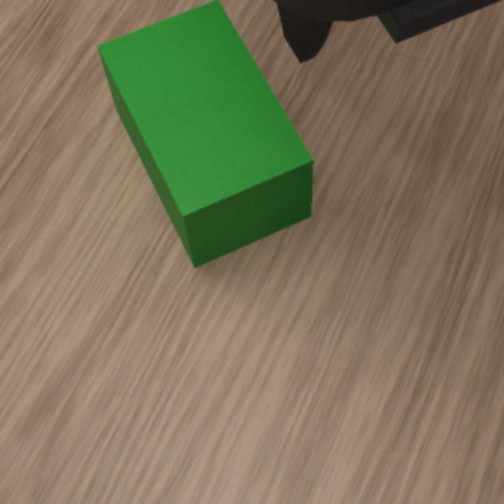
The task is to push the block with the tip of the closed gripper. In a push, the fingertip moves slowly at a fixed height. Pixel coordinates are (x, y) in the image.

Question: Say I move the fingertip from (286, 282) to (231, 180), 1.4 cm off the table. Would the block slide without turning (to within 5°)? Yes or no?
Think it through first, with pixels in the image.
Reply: In the image, it goes mostly up.
The center of mass is at (206, 132).
The push's line passes through the center of mass.
Pushing up, through the center of mass, slides it with almost no turn.
Answer: Yes
